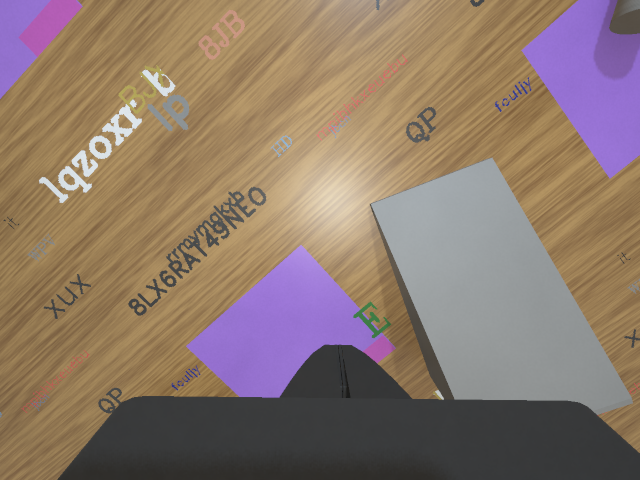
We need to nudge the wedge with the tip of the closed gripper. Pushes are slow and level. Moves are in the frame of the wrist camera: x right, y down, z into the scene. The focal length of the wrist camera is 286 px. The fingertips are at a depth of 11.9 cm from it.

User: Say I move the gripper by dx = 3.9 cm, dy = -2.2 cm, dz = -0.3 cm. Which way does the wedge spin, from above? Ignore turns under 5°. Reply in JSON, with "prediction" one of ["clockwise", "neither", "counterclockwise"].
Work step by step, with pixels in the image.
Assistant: The push goes from (337, 355) to (434, 303).
In the image, it goes mostly right.
The center of mass is at (482, 312). Projected to the push's height, it's at (477, 308).
The push's line passes above the center of mass.
Pushing right, above the center of mass, turns it clockwise.
Answer: {"prediction": "clockwise"}
